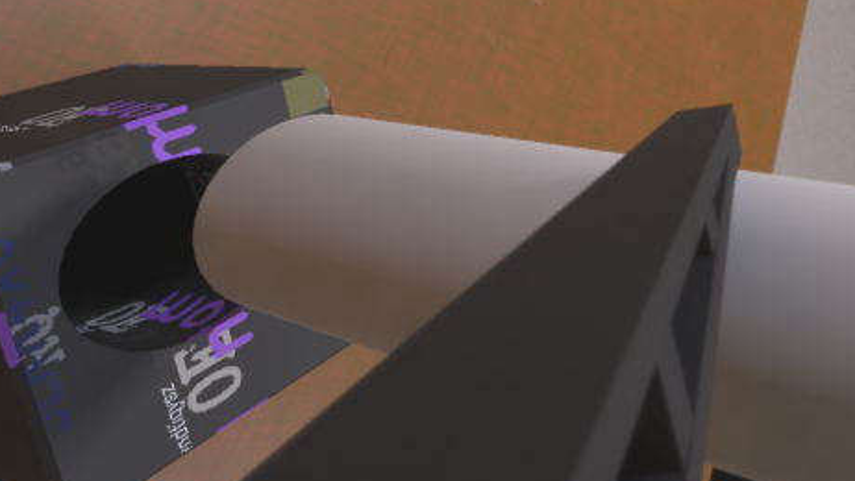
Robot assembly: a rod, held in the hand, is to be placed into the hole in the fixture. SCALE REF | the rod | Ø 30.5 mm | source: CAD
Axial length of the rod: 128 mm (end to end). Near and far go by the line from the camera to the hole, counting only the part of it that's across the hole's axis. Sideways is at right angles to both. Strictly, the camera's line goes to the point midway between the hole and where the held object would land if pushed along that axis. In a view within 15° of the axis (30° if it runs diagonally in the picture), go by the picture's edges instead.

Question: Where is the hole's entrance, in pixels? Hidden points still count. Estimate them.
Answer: [184, 248]
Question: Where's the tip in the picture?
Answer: [307, 208]
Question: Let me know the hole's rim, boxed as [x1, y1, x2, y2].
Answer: [58, 153, 285, 351]
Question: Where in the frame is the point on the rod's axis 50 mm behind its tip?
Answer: [523, 258]
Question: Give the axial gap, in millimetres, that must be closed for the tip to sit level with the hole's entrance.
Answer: 29.7 mm
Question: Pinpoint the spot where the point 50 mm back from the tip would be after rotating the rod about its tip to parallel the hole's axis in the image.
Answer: [539, 239]
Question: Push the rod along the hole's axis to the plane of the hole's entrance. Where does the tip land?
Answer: [199, 194]
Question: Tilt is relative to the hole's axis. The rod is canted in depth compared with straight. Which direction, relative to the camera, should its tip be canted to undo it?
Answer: Toward the camera
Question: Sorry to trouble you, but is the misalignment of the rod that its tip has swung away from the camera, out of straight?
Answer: Yes
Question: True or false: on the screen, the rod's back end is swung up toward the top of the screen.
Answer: False
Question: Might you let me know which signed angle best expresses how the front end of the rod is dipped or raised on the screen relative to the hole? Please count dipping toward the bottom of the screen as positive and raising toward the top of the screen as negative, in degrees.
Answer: -3.1°
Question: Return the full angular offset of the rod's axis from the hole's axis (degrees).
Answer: 3.7 deg
